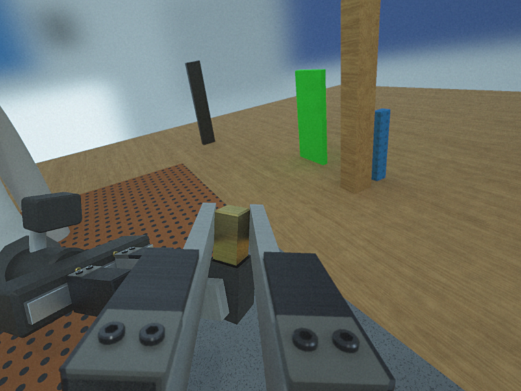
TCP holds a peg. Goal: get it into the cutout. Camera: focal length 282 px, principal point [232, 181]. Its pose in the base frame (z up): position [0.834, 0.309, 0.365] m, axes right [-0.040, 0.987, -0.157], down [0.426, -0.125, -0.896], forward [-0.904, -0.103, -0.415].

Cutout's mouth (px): [231, 258]
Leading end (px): [230, 258]
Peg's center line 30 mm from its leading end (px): [232, 209]
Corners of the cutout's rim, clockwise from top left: [211, 260], [225, 250], [250, 256], [237, 268]
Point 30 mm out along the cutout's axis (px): [232, 209]
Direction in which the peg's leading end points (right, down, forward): [-0.03, 0.98, 0.19]
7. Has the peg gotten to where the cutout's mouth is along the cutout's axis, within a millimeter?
Yes
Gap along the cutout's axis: 0.4 mm
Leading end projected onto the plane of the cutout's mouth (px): [230, 259]
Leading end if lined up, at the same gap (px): [231, 258]
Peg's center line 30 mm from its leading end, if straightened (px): [232, 209]
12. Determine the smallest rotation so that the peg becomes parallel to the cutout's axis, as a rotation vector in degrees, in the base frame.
[0, 0, 0]
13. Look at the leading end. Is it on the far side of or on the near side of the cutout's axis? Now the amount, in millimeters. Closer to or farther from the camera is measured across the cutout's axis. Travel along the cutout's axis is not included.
Near side, 0.3 mm
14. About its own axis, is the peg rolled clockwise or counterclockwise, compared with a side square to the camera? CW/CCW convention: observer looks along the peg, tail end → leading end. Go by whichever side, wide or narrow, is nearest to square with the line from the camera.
Clockwise
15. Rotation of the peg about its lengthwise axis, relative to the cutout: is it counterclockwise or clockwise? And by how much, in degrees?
0 deg
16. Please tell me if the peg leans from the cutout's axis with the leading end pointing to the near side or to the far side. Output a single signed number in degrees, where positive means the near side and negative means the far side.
0
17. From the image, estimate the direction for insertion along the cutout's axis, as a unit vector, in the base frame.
[0.25, -0.17, -0.95]
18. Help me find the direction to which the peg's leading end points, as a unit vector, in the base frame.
[0.25, -0.17, -0.95]
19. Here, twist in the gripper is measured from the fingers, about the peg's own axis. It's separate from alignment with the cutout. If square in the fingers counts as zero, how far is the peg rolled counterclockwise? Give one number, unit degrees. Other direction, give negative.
-28
